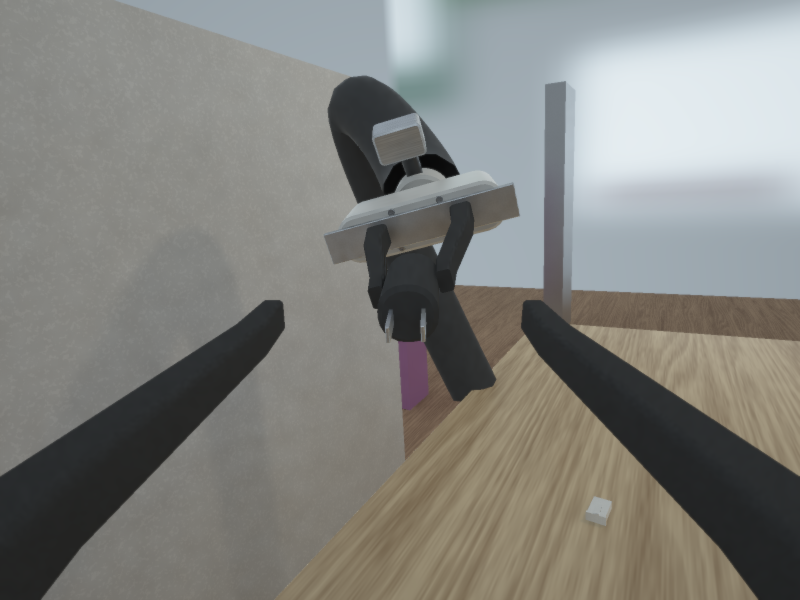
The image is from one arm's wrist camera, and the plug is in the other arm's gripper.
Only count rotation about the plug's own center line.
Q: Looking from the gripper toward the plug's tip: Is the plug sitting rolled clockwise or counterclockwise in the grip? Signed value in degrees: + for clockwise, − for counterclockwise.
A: -12
